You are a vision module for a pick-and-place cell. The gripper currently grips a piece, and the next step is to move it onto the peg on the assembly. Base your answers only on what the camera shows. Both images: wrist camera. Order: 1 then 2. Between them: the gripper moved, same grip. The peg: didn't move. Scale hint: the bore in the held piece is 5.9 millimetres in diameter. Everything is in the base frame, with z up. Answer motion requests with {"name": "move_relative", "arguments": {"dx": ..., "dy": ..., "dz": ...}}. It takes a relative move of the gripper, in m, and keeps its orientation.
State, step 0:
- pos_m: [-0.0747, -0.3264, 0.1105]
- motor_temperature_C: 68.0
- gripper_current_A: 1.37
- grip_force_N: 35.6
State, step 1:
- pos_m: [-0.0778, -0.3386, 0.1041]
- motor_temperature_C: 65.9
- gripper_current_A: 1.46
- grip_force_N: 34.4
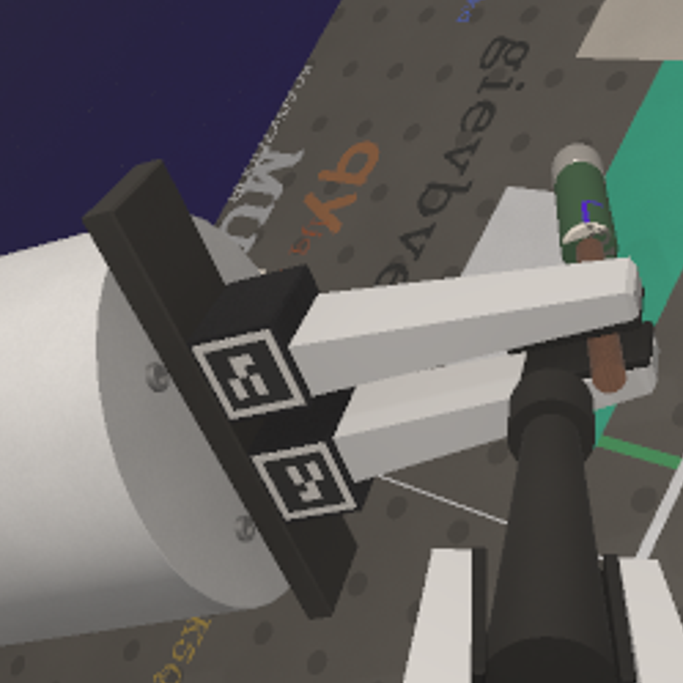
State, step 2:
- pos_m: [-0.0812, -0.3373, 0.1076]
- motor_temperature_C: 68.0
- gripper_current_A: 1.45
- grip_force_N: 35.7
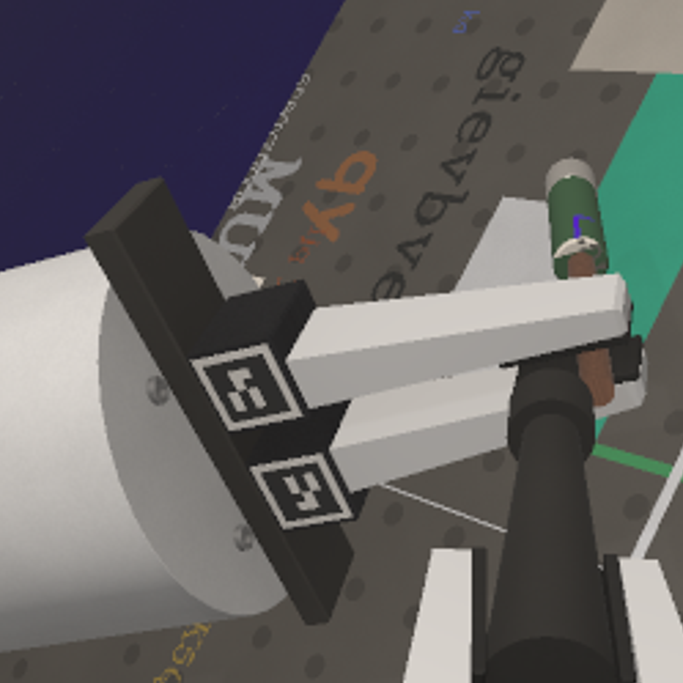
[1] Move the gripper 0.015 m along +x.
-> {"name": "move_relative", "arguments": {"dx": 0.0150, "dy": 0.0000, "dz": 0.0000}}

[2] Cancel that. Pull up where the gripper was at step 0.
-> [-0.0747, -0.3264, 0.1105]
